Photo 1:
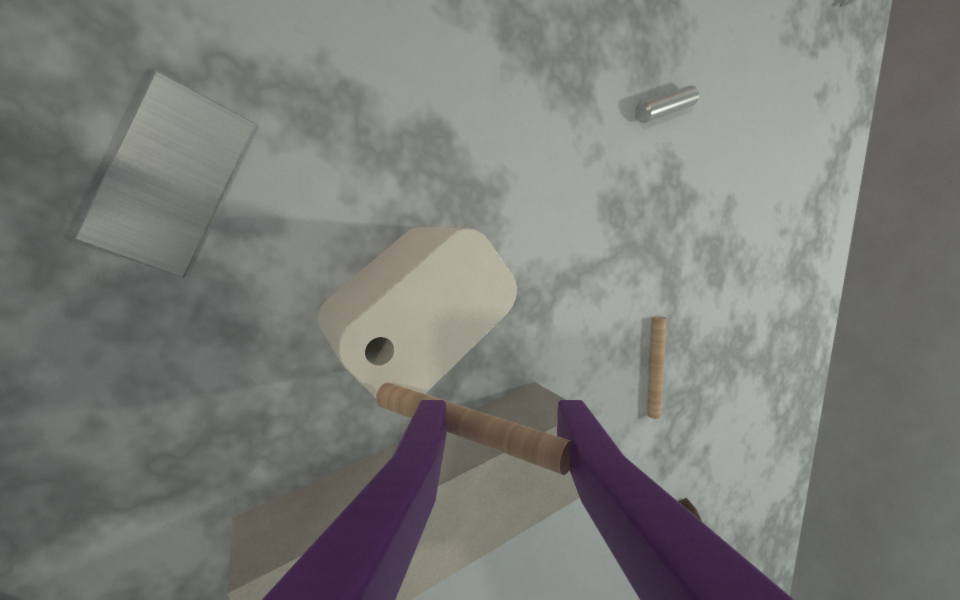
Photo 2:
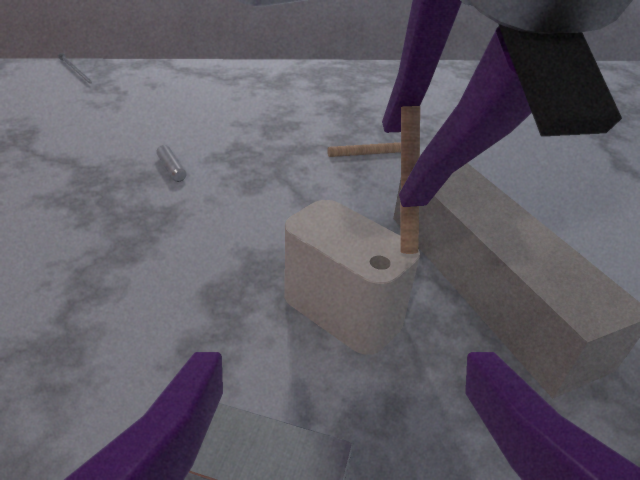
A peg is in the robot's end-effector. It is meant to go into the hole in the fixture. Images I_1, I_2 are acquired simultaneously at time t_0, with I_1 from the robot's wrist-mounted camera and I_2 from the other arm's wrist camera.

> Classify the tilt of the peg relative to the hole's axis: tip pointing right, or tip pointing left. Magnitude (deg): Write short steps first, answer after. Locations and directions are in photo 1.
Tip at (385, 394)
50 mm back along its center line: (533, 446)
If it were straight, that would be at (451, 482)
The difference has a component of 97.1 px right
At about 4.29 px/mm, that's 97.1 / 4.29 = 22.6 mm
Its tail end leans asin(22.6 / 50) = 27° that way, so its tip points left
Answer: 27° left
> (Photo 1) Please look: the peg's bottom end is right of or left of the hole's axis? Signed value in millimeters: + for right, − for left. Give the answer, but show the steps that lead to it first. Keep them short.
Tip at (385, 394), hole at (379, 351)
Gap along the axis ≈ 4.6 mm
Pushed straight in, it lands at (381, 389)
Its miss has a component of 0.2 px right
Scale that way ≈ 3.32 px/mm
Offset = 0.2 / 3.32 = 0.1 mm
Answer: +0.1
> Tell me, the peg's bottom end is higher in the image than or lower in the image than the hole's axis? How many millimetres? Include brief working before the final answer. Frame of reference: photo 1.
Tip at (385, 394), hole at (379, 351)
Gap along the axis ≈ 4.6 mm
Pushed straight in, it lands at (381, 389)
Its miss has a component of 38.4 px down in the image
Scale that way ≈ 3.17 px/mm
Offset = 38.4 / 3.17 = 12.1 mm
Answer: 12.1 mm lower
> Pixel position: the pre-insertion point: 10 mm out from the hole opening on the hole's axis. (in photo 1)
(388, 360)
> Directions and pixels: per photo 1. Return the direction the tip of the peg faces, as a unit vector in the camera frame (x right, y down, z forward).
[-0.80, -0.11, 0.58]
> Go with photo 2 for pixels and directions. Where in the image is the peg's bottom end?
(409, 251)
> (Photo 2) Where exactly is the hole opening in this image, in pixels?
(380, 262)
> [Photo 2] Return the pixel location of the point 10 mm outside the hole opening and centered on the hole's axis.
(383, 244)
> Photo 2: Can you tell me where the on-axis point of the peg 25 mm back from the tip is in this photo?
(409, 191)
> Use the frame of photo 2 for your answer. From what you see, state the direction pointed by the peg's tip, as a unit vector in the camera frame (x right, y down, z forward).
[0.03, 0.97, 0.23]
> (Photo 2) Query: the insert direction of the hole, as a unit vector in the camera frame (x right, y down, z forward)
[-0.05, 0.77, 0.64]
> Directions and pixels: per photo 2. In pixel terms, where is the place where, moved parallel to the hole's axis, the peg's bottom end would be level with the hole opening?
(407, 259)
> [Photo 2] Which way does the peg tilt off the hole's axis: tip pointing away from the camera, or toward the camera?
Toward
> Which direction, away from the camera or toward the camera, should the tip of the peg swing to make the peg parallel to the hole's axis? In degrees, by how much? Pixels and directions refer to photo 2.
25° away
